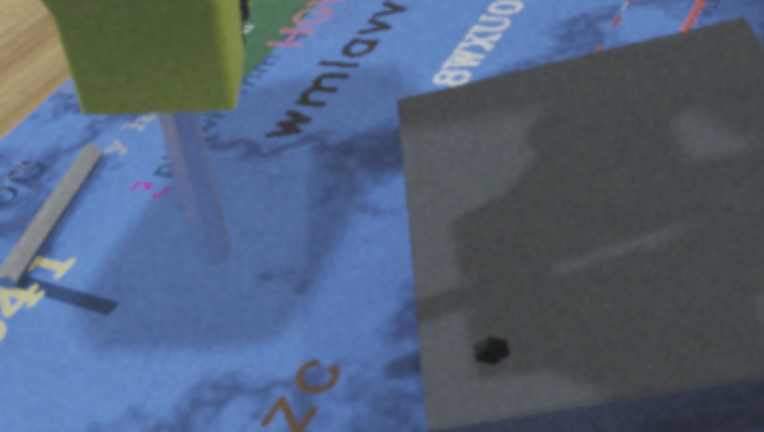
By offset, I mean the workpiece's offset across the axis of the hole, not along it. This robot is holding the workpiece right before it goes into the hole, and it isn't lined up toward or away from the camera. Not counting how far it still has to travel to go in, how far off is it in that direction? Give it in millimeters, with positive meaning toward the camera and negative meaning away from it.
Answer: -9.8 mm

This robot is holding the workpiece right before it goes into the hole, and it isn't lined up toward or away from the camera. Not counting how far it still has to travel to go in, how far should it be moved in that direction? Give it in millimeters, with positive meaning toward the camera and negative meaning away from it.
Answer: +9.8 mm

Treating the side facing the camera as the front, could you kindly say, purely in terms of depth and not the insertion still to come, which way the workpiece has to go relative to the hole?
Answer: Toward the front

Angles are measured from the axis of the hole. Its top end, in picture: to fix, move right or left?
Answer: left

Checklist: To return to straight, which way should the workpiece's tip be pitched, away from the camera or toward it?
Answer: The tip should be pitched 2° toward the camera.

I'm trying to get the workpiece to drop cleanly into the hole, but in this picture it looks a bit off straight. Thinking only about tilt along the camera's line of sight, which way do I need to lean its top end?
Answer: Away from the camera

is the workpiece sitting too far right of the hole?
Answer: no

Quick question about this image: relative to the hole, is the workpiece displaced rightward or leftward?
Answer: It's displaced leftward.

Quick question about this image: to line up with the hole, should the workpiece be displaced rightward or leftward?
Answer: It should be displaced rightward.
